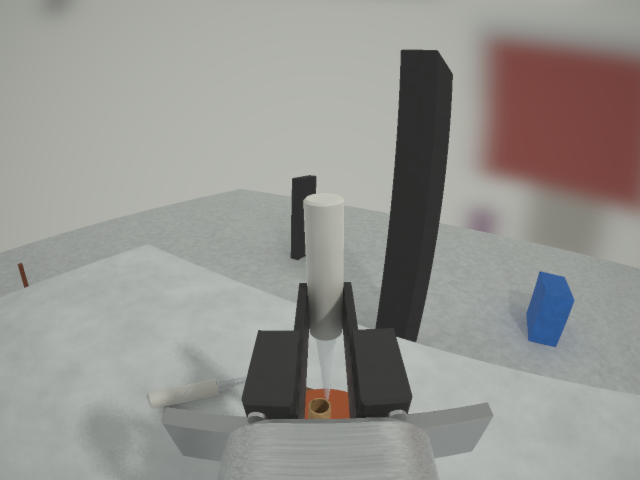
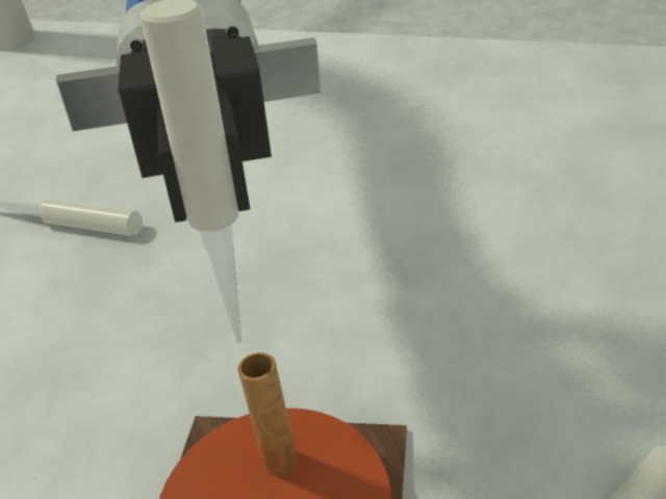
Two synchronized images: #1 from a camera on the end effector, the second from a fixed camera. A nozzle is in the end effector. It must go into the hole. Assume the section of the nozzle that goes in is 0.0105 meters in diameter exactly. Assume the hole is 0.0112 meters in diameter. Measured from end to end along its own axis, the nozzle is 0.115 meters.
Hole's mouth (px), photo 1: [319, 405]
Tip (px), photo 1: [326, 398]
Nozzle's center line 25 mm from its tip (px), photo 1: [326, 369]
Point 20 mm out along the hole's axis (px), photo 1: [320, 384]
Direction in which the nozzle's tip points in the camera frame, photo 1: [0.02, 0.91, 0.40]
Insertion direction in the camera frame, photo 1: [-0.02, 0.92, 0.39]
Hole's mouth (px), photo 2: [256, 365]
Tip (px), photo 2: [238, 340]
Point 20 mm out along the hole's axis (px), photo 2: [246, 324]
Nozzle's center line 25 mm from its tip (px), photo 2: [227, 285]
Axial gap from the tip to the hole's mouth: 11.2 mm
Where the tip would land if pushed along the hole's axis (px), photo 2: [244, 363]
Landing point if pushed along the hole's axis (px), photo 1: [326, 409]

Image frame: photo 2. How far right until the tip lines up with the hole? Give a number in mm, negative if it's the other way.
3.8

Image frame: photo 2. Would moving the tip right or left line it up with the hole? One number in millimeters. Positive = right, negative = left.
3.8

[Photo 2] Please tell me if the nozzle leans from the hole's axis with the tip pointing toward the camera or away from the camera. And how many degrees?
Toward, 0.4°

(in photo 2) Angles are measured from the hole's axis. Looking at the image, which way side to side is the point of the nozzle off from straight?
Left

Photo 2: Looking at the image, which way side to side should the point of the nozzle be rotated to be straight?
Right

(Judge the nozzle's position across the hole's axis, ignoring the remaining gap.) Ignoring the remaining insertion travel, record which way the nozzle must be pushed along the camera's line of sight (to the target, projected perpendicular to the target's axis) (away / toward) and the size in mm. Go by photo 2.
Toward, 2.8 mm

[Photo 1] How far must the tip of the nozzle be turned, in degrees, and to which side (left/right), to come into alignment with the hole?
2.2 degrees, left

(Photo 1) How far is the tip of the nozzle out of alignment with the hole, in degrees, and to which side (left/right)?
2.2 degrees, right
